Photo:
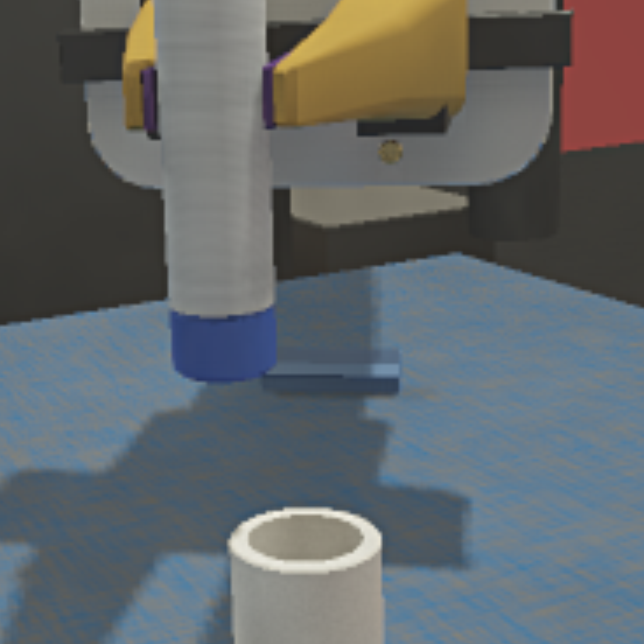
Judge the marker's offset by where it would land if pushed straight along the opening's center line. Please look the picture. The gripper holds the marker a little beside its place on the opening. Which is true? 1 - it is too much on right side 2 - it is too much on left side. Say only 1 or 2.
2

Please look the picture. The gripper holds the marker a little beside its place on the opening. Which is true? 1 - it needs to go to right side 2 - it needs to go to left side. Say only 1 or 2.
1

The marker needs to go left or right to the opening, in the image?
Right

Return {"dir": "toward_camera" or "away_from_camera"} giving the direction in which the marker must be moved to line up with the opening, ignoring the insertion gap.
{"dir": "toward_camera"}

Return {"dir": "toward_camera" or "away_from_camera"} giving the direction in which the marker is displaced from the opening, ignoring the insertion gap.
{"dir": "away_from_camera"}
